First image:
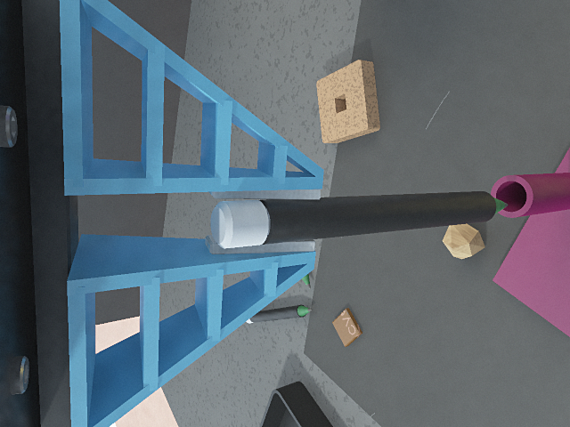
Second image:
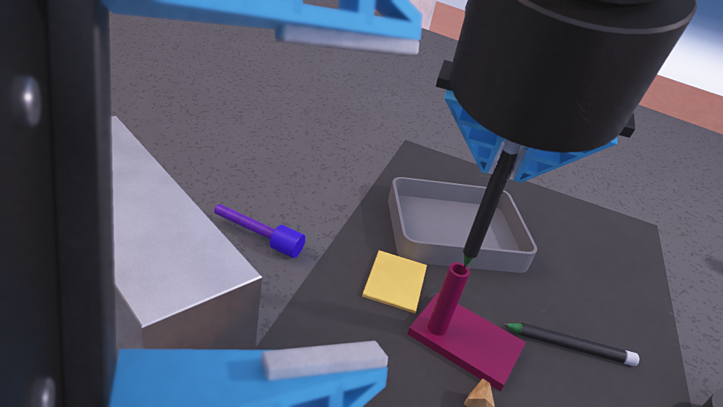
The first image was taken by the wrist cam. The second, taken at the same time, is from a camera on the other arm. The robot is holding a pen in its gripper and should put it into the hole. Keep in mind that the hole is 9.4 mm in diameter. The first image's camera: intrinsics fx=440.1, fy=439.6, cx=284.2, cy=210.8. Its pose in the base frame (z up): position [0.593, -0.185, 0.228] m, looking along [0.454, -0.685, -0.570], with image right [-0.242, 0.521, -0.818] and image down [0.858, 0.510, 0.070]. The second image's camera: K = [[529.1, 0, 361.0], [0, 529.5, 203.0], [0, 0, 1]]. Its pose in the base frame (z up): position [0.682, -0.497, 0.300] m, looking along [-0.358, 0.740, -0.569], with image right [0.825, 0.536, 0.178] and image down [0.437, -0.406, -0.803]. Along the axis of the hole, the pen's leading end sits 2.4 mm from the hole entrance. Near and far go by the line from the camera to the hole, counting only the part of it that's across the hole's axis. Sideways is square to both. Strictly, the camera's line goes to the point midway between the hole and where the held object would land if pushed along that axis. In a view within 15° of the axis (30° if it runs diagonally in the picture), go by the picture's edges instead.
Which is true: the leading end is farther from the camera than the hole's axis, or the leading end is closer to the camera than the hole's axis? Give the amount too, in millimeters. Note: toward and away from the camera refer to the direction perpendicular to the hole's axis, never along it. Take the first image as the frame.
0.4 mm farther
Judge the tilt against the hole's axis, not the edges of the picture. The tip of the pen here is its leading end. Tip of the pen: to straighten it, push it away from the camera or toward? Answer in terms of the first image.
Away
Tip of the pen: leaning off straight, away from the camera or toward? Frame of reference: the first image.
Toward
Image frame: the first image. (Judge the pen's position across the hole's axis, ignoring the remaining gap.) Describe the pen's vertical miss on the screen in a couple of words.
Too far down
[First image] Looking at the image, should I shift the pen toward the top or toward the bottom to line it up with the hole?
Shift it toward the top of the image.
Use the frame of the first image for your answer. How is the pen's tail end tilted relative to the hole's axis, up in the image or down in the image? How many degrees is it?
1° up
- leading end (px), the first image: [506, 204]
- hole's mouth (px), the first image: [510, 196]
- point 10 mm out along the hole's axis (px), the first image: [492, 198]
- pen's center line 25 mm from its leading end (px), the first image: [453, 208]
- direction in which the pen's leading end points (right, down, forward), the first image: [0.84, -0.05, 0.53]
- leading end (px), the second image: [464, 267]
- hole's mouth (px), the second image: [459, 269]
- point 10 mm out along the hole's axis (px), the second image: [464, 257]
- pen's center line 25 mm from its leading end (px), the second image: [476, 237]
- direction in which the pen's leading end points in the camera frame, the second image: [-0.15, 0.78, 0.61]
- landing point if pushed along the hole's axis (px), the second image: [463, 270]
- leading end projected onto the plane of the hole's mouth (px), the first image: [510, 204]
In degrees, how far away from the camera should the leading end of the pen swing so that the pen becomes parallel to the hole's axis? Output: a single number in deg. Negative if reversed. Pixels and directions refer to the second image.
-3
